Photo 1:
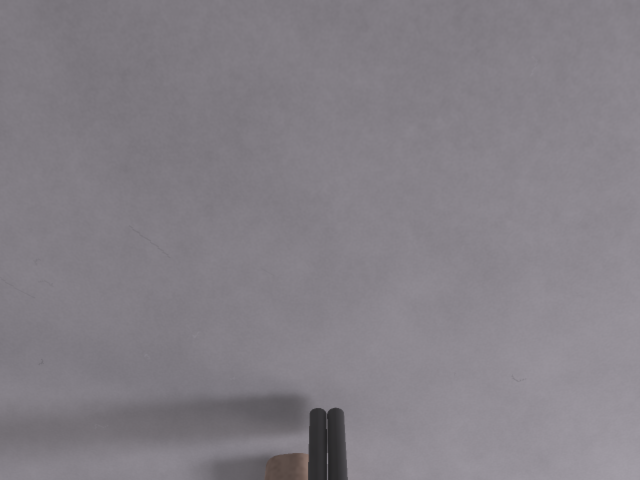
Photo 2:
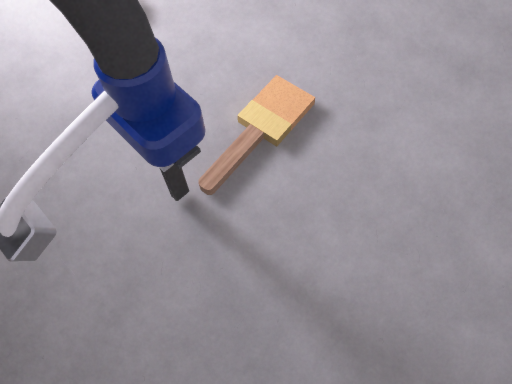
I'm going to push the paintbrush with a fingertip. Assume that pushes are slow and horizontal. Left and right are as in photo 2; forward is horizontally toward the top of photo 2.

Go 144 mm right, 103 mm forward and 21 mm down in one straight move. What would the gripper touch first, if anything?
The paintbrush
